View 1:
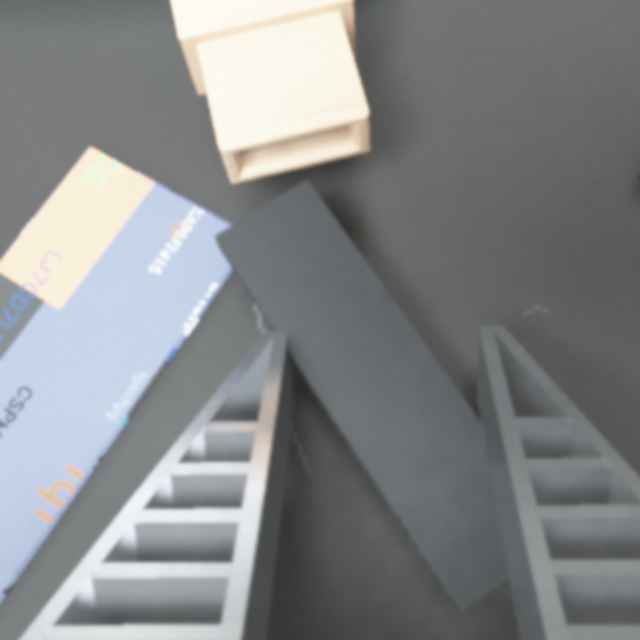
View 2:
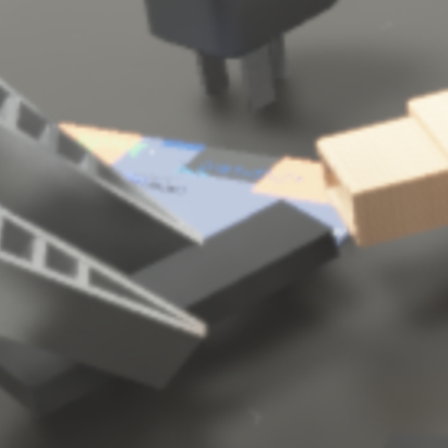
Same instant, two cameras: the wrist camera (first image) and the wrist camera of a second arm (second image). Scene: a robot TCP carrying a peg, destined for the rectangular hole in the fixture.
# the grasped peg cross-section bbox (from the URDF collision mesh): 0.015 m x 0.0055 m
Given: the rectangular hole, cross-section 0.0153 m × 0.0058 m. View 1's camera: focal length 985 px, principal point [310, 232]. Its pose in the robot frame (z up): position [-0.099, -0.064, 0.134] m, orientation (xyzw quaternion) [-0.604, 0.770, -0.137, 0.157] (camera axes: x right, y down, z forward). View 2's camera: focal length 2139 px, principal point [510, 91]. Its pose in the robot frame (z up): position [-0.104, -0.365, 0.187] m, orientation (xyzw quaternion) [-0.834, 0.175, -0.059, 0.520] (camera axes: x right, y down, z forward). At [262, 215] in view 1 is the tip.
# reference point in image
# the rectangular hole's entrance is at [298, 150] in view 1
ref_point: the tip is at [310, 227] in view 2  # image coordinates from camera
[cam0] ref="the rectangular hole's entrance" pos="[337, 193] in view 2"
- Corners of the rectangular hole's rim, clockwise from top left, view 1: [239, 154], [353, 126], [354, 147], [245, 174]
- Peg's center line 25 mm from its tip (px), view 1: [362, 361]
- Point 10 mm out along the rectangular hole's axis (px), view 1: [315, 216]
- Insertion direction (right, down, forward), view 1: [-0.22, -0.89, 0.41]
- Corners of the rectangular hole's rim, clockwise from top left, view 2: [322, 158], [349, 199], [353, 230], [326, 188]
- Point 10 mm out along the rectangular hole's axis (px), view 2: [278, 208]
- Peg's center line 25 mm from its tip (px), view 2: [184, 293]
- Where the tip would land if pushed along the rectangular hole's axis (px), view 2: [332, 221]
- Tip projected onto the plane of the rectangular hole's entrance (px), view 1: [257, 191]
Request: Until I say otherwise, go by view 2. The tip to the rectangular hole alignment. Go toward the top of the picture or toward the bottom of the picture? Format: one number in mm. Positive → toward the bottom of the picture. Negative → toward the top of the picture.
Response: -4.2
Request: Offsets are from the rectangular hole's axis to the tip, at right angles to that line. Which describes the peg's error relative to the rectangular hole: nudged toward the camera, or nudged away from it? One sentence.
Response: It's nudged away from the camera.
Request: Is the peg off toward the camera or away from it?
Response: away
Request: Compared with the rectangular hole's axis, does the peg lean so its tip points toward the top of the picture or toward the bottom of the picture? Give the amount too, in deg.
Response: Up, 12°
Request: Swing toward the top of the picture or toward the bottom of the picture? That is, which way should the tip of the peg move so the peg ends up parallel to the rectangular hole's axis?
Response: Down
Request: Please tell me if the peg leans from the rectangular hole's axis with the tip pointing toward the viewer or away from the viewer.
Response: Away
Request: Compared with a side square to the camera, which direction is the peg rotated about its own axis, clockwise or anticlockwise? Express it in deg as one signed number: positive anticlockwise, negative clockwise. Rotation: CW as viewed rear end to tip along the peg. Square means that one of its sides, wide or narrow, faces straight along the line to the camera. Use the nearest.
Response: -34
